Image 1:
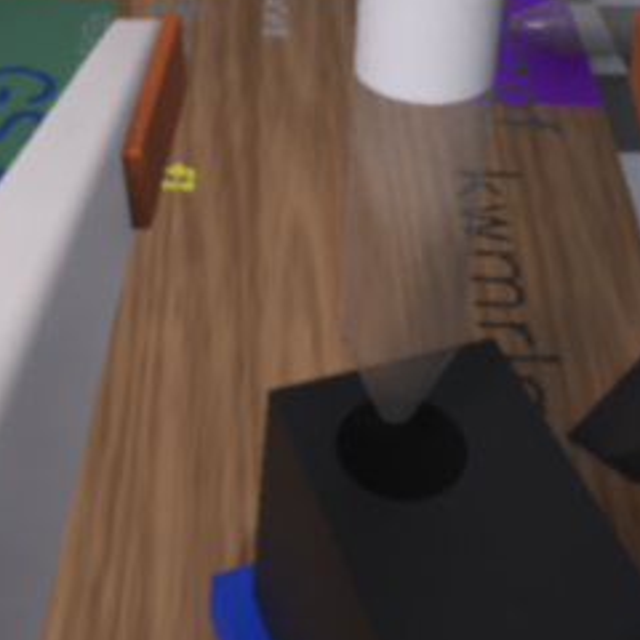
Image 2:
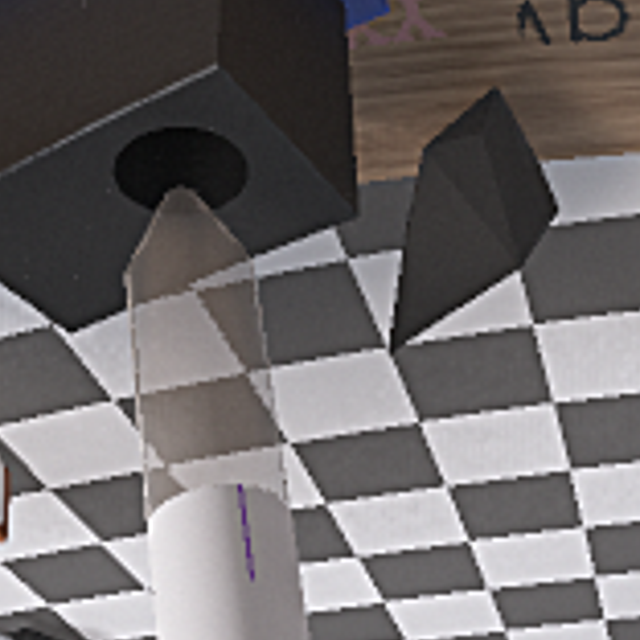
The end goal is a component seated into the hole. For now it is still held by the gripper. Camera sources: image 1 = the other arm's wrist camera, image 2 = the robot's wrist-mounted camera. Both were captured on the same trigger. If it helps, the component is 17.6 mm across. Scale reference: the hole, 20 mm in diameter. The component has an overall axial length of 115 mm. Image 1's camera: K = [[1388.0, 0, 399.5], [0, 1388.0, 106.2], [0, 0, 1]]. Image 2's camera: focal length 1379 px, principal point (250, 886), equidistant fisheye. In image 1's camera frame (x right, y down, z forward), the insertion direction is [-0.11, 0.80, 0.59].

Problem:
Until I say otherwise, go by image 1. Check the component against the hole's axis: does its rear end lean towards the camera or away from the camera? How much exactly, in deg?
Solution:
Away, 6 degrees

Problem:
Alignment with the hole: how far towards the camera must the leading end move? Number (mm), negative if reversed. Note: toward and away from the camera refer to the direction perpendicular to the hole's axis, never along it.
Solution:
0.2
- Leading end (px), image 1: (395, 413)
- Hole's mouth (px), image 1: (401, 446)
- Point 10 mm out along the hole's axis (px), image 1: (409, 401)
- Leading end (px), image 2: (180, 197)
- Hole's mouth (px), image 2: (181, 172)
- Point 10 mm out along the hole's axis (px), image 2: (179, 221)
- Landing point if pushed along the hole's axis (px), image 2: (181, 164)
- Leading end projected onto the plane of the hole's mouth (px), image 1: (390, 443)

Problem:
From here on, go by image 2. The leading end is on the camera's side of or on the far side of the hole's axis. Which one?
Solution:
Camera's side

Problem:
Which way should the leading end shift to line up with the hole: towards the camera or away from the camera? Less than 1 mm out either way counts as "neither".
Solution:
Away
